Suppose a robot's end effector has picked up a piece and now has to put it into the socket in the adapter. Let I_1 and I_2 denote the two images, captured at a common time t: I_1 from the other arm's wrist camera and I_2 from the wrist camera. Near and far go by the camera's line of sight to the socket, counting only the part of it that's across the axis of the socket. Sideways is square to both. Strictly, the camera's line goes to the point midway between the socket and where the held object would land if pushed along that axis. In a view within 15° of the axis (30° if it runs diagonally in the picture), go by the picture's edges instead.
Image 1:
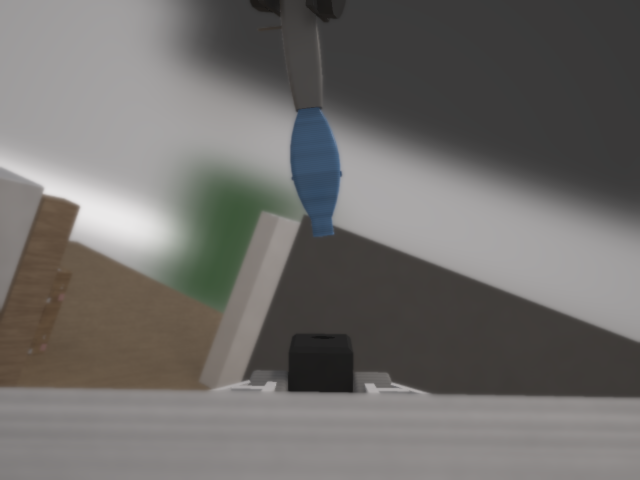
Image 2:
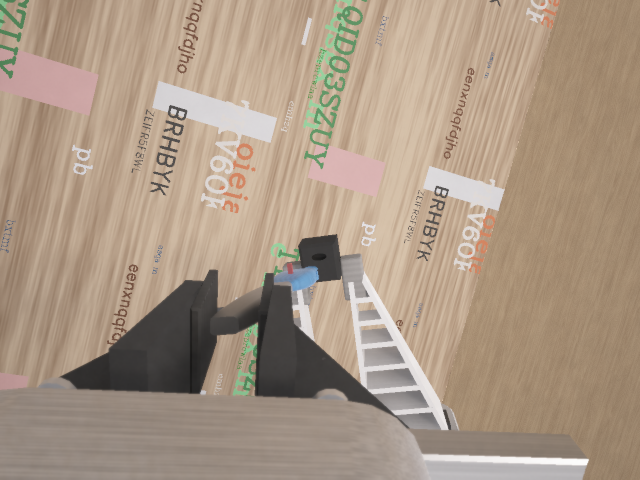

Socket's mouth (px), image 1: (322, 337)
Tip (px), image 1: (323, 235)
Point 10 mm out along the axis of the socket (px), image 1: (323, 299)
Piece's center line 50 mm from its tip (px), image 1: (302, 51)
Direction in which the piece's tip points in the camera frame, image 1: [0.11, 0.99, -0.06]
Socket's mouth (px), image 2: (319, 256)
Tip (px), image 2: (310, 269)
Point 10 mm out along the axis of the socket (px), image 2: (316, 263)
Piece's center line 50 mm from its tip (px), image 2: (261, 301)
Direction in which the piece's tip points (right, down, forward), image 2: [0.23, -0.10, 0.97]
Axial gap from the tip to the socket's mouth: 0.0266 m
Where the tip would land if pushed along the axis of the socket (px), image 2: (317, 251)
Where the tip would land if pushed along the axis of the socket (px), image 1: (321, 335)
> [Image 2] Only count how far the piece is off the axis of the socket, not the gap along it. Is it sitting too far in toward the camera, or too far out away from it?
Too far in toward the camera
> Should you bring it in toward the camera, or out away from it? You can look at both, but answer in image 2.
Out away from it
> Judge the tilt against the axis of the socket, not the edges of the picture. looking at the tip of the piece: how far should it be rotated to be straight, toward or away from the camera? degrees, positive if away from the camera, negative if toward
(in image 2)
-3°
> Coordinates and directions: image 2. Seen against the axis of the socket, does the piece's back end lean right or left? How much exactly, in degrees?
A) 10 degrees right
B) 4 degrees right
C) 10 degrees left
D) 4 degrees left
C
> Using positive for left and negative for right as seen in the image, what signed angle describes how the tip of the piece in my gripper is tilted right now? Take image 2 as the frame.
-10°
